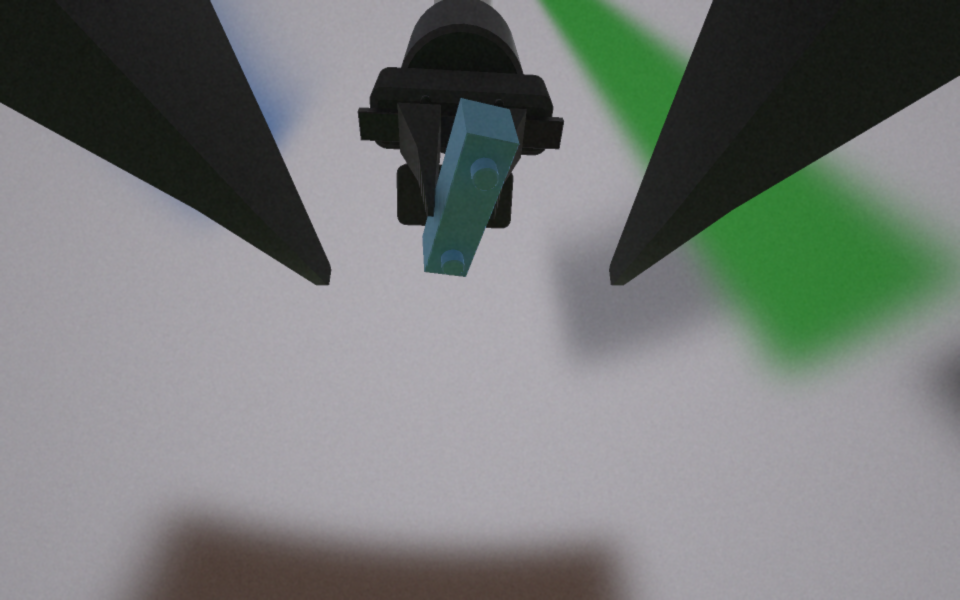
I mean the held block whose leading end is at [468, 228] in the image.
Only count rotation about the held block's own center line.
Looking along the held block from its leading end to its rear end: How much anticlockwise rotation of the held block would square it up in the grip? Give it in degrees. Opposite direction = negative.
+13

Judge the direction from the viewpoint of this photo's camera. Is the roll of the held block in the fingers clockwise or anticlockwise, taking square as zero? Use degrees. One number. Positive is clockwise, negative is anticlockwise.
+13

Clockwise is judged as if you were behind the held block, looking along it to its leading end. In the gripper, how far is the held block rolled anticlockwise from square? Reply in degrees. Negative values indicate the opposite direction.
+13

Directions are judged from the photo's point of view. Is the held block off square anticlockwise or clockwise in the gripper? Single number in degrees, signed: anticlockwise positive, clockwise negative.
-13
